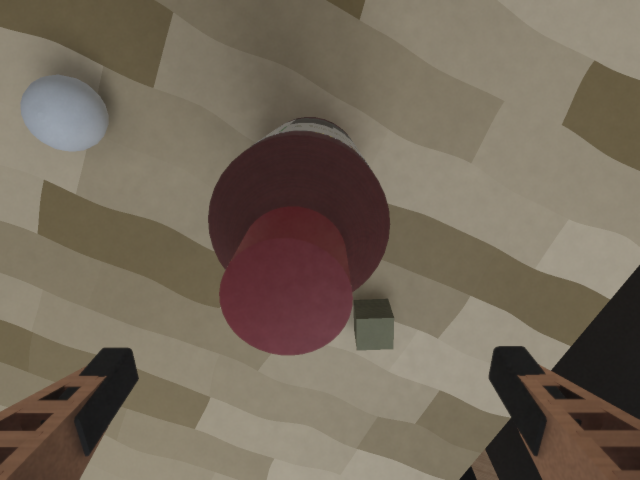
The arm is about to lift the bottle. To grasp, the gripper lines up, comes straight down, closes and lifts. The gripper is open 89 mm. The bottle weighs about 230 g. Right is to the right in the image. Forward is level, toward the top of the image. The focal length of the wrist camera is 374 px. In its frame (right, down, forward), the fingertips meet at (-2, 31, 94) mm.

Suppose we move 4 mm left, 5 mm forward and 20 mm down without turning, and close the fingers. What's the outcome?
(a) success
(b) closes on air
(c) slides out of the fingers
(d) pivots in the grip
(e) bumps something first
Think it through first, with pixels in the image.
Open fingertips: (152, 303) and (451, 302)
Their height above the table: 123 mm
Way in: clear.
The fingers overlap it by 29 mm from their tips.
They meet a corner or a slope.
That's too steep for friction to hold.
Answer: c
